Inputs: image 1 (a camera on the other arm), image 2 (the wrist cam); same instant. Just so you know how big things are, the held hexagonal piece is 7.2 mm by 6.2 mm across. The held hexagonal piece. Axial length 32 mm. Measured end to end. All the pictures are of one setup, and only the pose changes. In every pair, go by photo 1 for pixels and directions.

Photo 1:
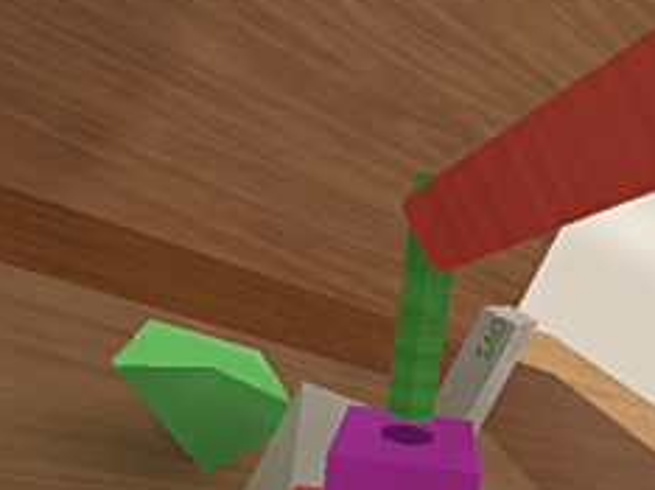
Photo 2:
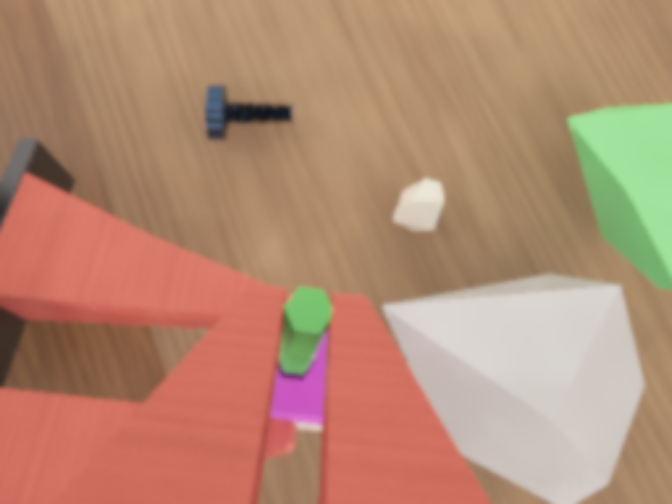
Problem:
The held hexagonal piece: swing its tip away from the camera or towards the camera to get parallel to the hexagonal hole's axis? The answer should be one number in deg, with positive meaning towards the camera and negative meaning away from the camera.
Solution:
0.1
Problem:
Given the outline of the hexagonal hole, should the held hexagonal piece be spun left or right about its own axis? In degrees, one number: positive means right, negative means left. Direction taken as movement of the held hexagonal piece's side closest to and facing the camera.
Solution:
0.0
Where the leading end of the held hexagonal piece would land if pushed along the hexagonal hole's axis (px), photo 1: [406, 434]

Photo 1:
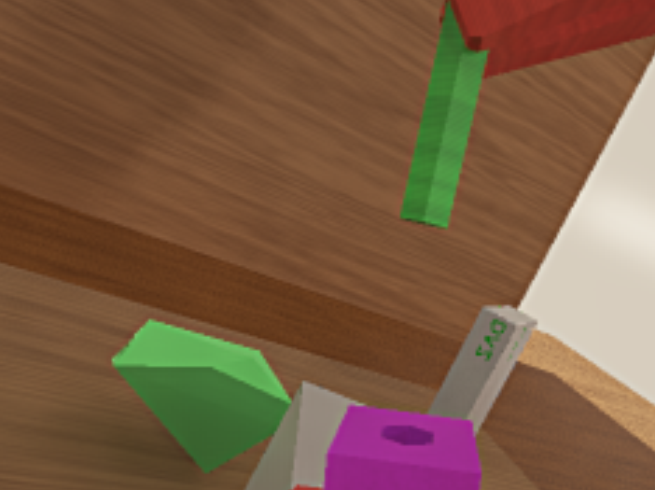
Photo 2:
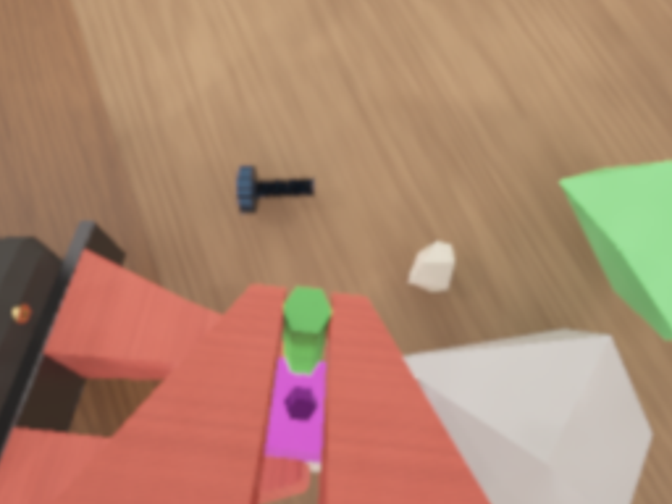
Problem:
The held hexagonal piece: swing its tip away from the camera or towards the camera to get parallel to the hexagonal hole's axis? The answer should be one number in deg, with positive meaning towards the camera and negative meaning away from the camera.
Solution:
-3.8
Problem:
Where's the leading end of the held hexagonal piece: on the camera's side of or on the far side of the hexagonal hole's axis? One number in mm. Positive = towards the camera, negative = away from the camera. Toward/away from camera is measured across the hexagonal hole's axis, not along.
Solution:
-1.2
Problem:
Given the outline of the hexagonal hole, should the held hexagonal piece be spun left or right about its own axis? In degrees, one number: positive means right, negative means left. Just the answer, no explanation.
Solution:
-1.0
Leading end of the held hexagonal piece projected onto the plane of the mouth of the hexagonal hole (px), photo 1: [397, 430]

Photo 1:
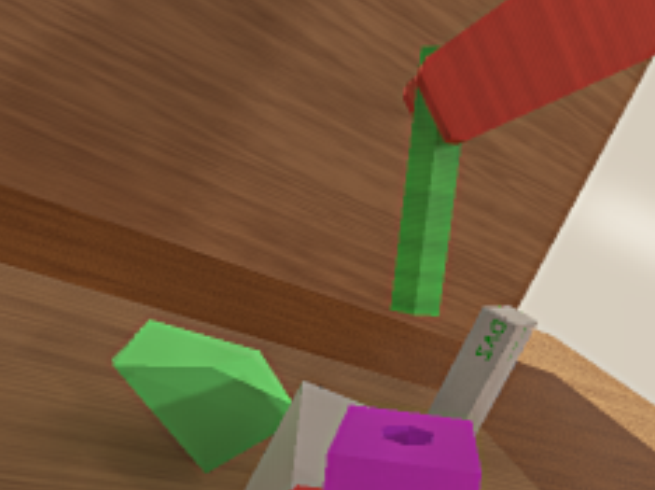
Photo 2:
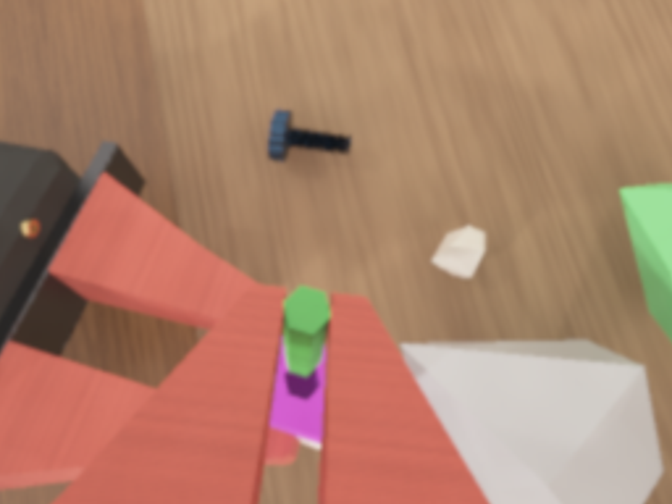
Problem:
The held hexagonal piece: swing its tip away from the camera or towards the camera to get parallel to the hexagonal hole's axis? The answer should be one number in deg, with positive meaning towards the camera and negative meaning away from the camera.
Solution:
0.0
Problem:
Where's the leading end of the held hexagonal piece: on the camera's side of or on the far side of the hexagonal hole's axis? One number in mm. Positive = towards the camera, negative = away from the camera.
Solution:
0.7
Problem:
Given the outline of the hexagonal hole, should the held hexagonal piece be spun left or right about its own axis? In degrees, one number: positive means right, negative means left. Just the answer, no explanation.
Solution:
-0.7
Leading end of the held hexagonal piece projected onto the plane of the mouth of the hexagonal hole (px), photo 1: [399, 435]

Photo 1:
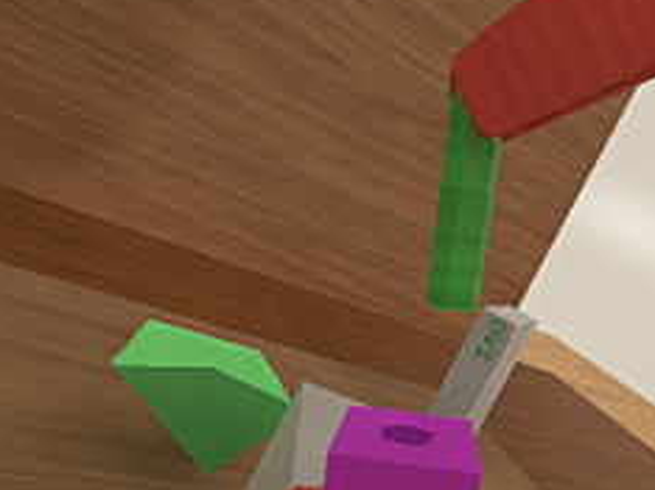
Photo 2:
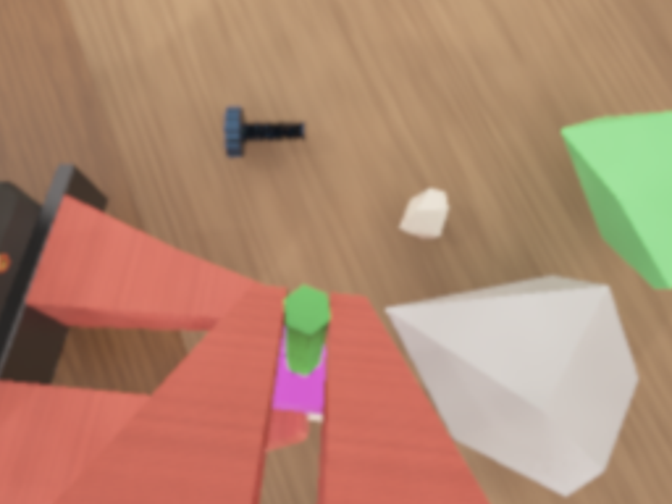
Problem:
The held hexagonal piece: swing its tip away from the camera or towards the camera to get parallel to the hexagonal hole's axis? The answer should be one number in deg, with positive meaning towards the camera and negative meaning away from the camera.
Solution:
0.0
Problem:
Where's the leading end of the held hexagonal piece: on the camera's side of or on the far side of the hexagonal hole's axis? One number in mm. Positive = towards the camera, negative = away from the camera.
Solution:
0.0
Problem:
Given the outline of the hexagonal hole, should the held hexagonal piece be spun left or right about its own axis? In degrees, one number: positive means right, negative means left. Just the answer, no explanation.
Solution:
15.7
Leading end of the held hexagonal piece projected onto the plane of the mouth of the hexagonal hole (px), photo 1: [433, 438]

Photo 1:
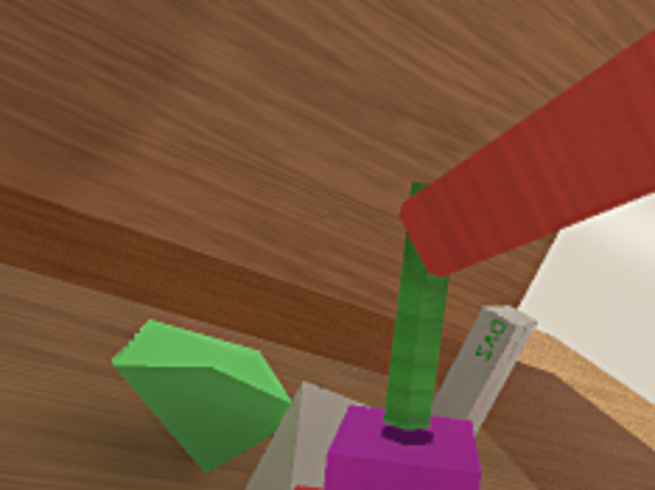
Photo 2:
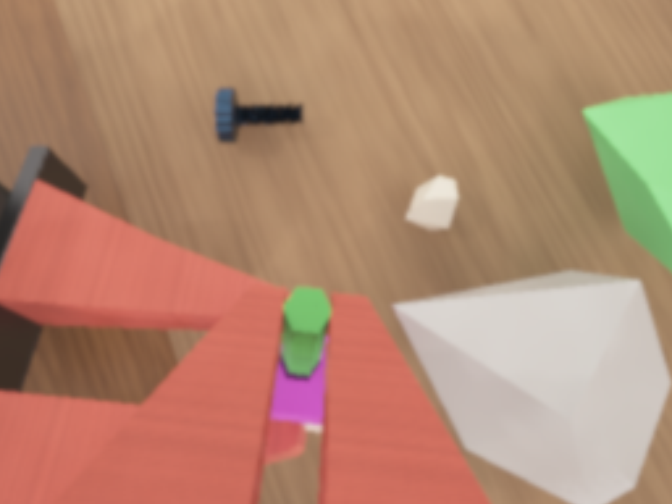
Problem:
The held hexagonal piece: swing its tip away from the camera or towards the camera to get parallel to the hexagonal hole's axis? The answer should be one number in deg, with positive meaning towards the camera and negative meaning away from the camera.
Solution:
-0.5
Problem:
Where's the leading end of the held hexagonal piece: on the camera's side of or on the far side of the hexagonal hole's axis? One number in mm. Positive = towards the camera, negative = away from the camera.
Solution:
-0.3
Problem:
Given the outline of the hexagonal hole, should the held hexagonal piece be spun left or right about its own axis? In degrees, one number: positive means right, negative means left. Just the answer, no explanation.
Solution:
0.0
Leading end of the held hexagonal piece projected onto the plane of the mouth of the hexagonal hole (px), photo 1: [405, 433]
